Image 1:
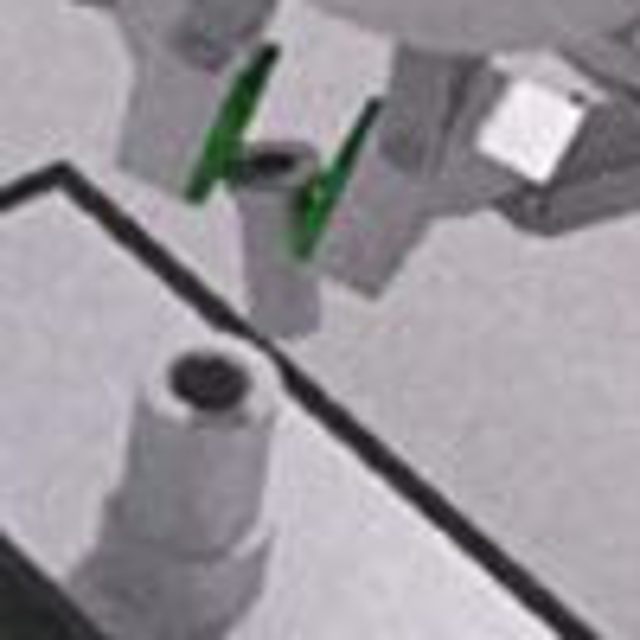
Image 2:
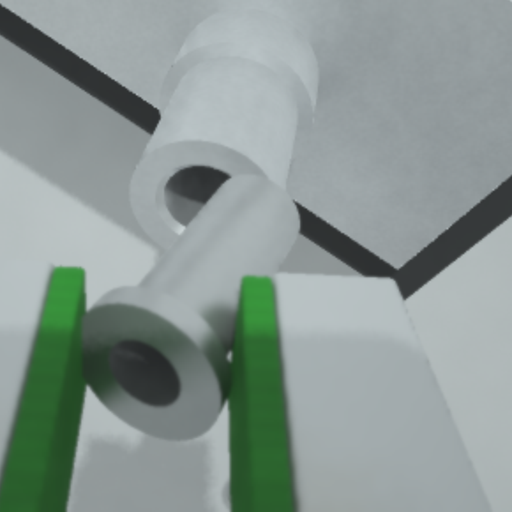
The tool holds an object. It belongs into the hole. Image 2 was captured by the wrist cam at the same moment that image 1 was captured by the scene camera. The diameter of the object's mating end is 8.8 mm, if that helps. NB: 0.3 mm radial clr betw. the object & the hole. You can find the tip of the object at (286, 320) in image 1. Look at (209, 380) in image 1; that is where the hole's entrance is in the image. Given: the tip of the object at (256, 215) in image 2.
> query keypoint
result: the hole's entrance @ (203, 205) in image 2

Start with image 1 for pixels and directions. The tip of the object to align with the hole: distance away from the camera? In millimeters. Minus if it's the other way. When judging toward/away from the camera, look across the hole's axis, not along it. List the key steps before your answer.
Image 1: tip at (286, 320), hole at (209, 380)
Image 2: tip at (256, 215), hole at (203, 205)
Let g be the gap along the axis, d the offset away from image 1's camera, and s the offset to the right in image 1
s ≈ 7.8 mm
In image 1 it looks 8.4 mm out along the axis: 0.73 g + 0.68 d - 0.01 s = 8.4
In image 2 it looks -0.8 mm out along the axis: 0.64 g - 0.69 d - 0.33 s = -0.8
Solving: g = 7.5 mm, d = 4.4 mm
Final answer: -4.4

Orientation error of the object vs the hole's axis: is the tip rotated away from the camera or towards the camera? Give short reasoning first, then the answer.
If it were straight, the object would be seen about 48° from end-on
It's seen about 56° from end-on
Its tail end leans 56 - 48 = 8° away from the camera, so its tip points towards the camera
Final answer: Towards

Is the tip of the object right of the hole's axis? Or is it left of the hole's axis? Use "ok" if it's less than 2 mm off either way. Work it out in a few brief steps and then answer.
Tip at (286, 320), hole at (209, 380)
Gap along the axis ≈ 7.5 mm
Pushed straight in, it lands at (278, 366)
Its miss has a component of 66.0 px right
Scale that way ≈ 8.48 px/mm
Offset = 66.0 / 8.48 = 7.8 mm
Final answer: Right
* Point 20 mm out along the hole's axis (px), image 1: (228, 255)
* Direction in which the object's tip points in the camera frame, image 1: [0.15, 0.83, 0.54]
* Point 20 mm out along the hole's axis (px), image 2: (155, 346)
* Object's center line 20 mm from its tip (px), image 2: (157, 354)
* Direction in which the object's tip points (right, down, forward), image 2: [0.41, -0.36, 0.84]
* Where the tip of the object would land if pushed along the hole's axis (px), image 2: (266, 170)

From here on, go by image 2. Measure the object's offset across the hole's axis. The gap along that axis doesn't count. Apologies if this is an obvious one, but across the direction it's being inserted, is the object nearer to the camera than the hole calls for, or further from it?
nearer

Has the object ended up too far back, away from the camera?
No
